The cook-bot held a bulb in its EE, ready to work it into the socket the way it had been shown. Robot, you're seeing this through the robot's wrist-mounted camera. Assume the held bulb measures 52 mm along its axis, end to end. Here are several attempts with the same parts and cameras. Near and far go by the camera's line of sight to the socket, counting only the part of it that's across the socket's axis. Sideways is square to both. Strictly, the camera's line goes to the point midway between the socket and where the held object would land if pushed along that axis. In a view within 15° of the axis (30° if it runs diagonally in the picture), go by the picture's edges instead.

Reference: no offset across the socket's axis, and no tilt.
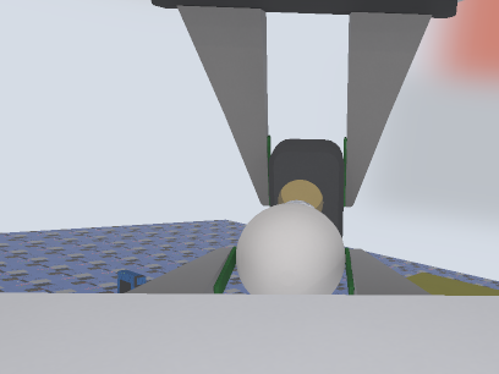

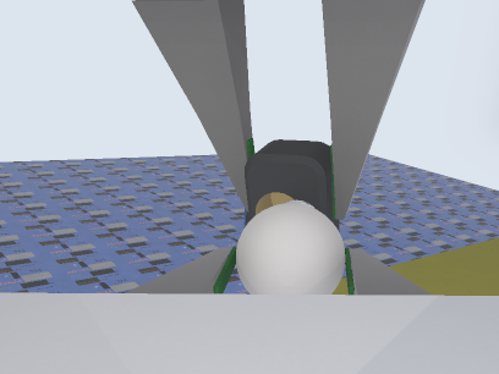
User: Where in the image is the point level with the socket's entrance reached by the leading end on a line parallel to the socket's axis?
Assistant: x=301, y=216

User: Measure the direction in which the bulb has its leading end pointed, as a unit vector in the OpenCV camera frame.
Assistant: [-0.05, -0.36, 0.93]

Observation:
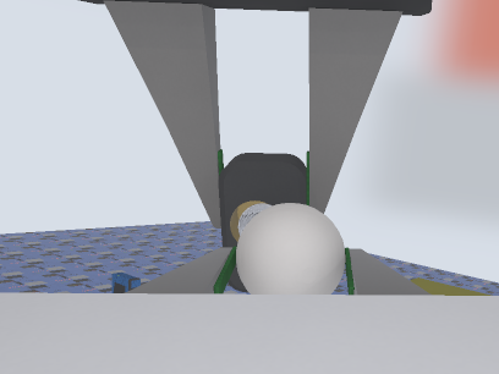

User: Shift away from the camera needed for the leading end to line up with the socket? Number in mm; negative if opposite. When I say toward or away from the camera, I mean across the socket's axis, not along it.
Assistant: 1.7

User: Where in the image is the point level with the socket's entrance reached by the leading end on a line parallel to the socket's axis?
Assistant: x=261, y=223

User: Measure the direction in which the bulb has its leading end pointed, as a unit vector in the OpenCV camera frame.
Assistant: [-0.39, -0.32, 0.86]

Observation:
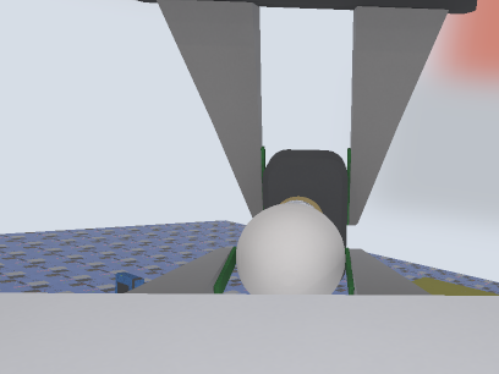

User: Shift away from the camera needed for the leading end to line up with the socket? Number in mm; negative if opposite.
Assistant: 0.5

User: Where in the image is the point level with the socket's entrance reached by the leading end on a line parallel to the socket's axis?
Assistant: x=297, y=219

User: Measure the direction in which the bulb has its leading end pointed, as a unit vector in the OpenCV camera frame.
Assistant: [-0.05, -0.36, 0.93]

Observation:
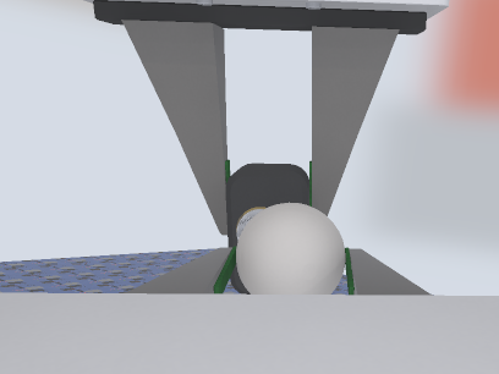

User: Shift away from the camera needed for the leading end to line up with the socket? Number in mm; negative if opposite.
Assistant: 2.7

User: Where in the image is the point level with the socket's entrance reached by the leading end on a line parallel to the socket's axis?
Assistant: x=262, y=224

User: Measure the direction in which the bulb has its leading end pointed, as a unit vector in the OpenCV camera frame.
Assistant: [-0.41, -0.26, 0.87]

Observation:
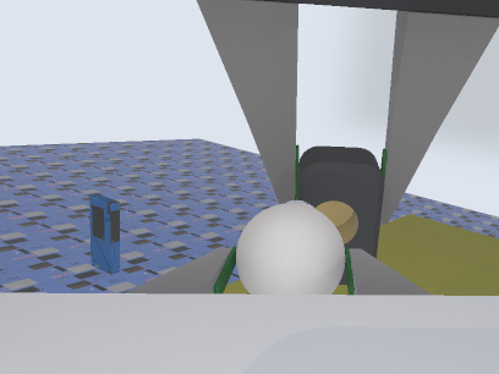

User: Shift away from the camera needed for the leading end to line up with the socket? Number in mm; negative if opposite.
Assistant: 2.4

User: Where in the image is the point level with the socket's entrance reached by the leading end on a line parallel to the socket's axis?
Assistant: x=297, y=220

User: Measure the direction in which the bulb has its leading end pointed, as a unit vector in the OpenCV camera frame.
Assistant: [-0.05, -0.36, 0.93]

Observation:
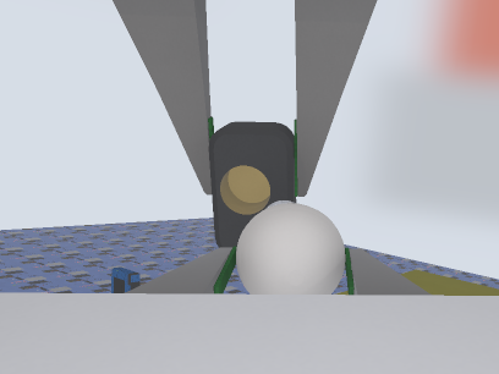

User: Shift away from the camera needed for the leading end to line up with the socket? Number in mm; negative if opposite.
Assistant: -1.8

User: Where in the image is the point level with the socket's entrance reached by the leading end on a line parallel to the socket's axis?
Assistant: x=286, y=212

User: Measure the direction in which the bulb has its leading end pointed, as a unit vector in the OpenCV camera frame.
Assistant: [-0.18, -0.36, 0.92]

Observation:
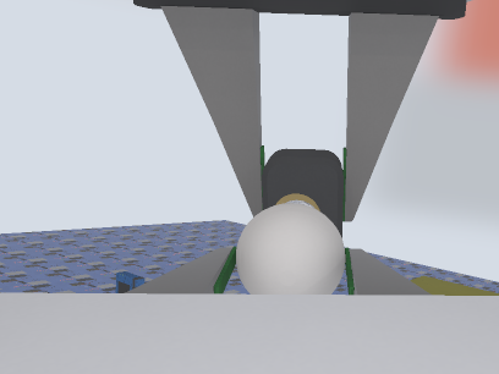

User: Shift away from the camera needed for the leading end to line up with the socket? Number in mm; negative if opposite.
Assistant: 1.9

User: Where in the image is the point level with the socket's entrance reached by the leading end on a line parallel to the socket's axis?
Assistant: x=298, y=213

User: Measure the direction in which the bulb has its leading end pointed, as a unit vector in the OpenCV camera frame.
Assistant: [-0.05, -0.36, 0.93]
